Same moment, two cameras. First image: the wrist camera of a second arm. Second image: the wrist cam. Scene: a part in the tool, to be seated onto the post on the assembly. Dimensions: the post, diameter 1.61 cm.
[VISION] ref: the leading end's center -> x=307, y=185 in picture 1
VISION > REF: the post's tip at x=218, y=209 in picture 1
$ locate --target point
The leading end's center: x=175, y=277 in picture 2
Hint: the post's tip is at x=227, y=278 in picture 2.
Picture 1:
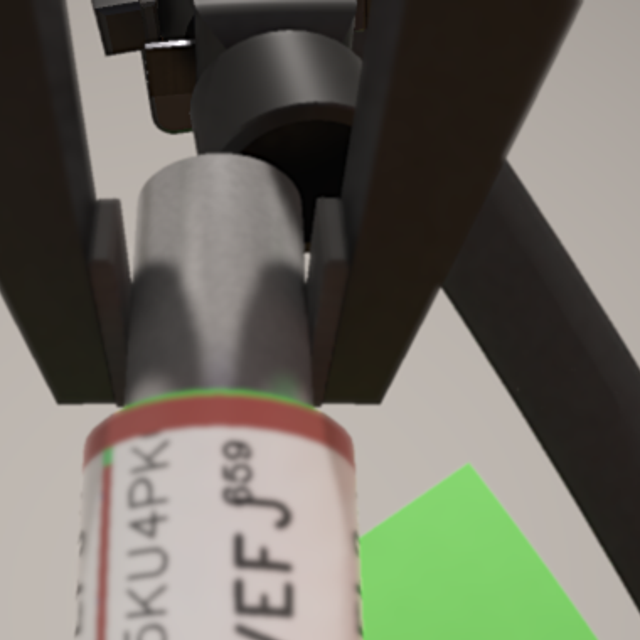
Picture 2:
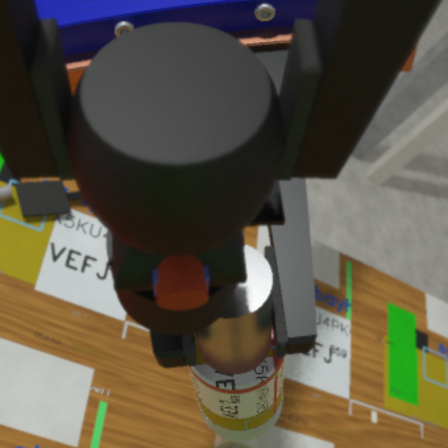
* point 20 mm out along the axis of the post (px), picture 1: x=218, y=81
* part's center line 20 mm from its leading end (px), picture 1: x=275, y=83
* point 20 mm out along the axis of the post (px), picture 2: x=220, y=213
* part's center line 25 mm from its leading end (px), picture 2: x=175, y=205
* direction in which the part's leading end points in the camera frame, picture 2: [-0.01, 0.34, 0.94]
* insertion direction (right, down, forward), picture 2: [0.12, 0.45, 0.88]
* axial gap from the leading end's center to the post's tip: 4 mm
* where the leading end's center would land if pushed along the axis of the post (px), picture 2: x=178, y=290
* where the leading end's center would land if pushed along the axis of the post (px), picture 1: x=310, y=217
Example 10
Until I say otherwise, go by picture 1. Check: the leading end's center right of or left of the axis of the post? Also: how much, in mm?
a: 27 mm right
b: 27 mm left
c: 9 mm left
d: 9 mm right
d
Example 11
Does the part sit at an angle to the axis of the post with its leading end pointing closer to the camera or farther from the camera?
closer
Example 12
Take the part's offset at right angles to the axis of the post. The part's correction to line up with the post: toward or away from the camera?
Toward
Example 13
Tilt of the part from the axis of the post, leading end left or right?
right
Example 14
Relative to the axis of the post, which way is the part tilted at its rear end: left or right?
left
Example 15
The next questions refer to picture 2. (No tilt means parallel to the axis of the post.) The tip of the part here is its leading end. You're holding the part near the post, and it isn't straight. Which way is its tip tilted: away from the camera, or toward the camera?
away
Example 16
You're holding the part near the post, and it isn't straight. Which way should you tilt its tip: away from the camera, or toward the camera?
toward
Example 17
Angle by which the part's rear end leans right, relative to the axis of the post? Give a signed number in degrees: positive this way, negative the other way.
6
